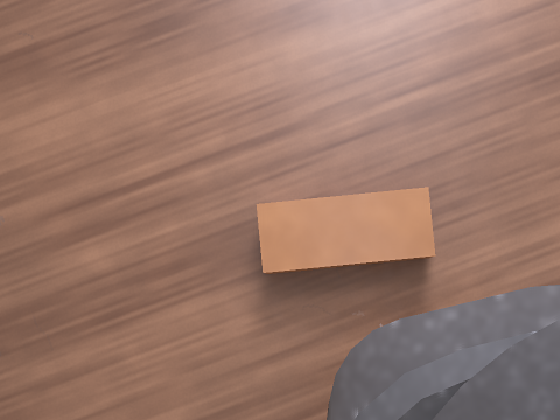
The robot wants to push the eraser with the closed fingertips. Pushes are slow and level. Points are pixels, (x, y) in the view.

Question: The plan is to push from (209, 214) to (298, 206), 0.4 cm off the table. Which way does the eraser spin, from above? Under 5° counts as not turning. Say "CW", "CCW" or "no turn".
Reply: CW

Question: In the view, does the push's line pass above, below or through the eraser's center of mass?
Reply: Above it

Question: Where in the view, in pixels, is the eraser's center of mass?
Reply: (345, 232)
